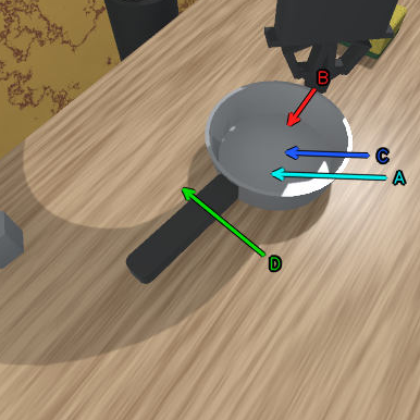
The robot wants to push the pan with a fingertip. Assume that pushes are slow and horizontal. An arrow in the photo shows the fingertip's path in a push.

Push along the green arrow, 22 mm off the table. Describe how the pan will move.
It slides, and turns clockwise by about 25° (seen from above).

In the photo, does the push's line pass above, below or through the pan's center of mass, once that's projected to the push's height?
Below it

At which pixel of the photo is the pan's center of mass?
(269, 155)

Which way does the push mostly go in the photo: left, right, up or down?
left

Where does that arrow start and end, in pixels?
From (263, 254) to (184, 189)
